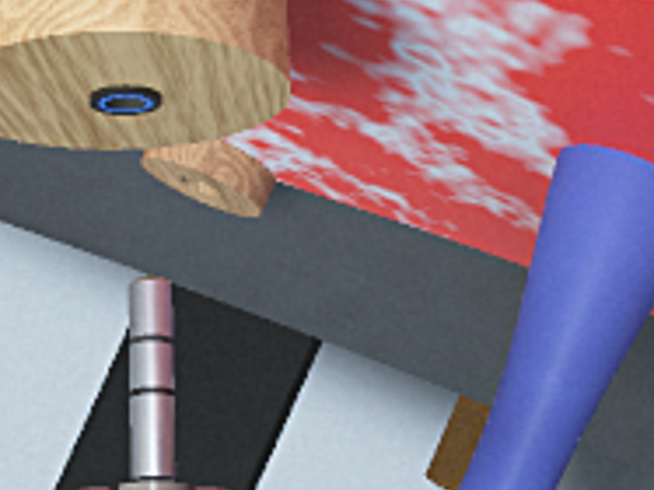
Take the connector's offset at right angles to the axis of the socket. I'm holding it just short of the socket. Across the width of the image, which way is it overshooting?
To the right.

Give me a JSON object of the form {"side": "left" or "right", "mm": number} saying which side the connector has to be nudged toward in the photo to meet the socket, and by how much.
{"side": "left", "mm": 3}

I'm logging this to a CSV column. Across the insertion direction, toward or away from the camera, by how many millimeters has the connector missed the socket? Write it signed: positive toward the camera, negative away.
10

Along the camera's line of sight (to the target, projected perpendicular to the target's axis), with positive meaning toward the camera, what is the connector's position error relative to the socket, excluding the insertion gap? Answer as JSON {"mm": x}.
{"mm": 10}

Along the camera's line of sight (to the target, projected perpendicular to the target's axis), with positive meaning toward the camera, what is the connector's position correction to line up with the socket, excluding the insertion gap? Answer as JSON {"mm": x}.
{"mm": -10}

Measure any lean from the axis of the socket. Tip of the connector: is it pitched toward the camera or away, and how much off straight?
Away, 6°

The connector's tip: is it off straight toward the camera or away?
Away, by 6°.
